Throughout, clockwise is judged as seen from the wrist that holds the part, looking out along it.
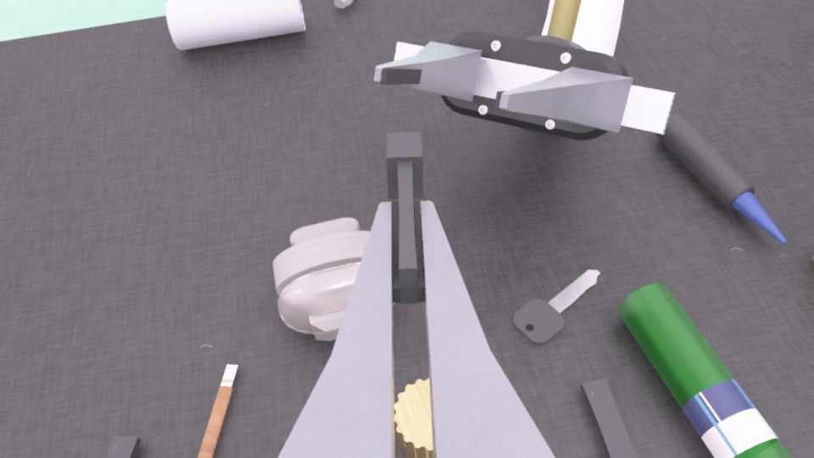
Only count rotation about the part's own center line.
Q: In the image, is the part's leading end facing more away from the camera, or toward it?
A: Away
